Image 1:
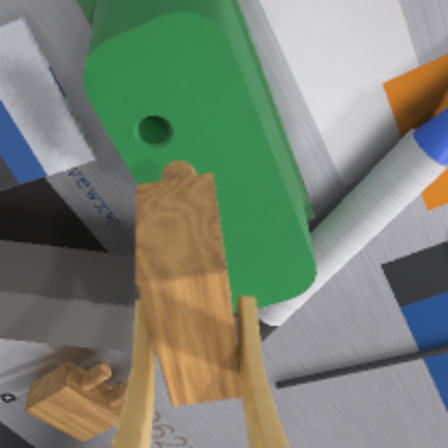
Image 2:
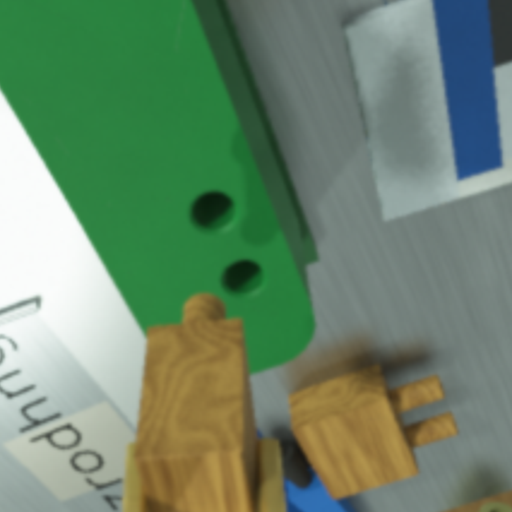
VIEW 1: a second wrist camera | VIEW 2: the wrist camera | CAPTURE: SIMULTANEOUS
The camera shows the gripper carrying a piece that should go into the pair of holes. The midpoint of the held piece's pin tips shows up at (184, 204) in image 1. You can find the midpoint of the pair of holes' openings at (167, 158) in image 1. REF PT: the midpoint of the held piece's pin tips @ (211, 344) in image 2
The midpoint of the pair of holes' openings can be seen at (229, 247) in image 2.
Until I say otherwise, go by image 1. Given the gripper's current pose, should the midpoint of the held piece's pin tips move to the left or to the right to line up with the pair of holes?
left
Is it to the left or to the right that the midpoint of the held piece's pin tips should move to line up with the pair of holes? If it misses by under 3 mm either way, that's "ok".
left
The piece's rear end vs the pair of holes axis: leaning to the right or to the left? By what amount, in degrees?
3 degrees right
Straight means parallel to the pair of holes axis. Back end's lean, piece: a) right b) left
a
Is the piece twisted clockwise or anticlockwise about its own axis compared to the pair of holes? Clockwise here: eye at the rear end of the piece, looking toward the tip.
clockwise
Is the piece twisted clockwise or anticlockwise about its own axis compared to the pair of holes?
clockwise
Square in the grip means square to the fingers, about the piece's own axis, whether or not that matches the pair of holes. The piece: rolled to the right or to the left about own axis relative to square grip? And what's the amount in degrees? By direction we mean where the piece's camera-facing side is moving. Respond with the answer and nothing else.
7 degrees left
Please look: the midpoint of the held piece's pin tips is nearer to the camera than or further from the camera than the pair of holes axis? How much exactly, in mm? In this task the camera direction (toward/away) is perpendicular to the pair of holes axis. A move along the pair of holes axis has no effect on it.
4.7 mm nearer
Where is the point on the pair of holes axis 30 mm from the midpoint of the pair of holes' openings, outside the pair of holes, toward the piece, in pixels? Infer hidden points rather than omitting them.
(166, 232)
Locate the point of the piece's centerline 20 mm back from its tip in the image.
(188, 261)
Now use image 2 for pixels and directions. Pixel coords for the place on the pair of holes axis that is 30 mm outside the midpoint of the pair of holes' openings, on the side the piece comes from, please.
(236, 340)
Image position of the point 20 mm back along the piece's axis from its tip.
(208, 420)
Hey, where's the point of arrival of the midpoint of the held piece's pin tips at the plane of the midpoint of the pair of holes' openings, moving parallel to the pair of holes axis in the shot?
(208, 266)
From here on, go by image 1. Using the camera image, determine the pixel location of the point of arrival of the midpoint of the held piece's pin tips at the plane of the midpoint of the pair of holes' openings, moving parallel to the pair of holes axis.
(183, 143)
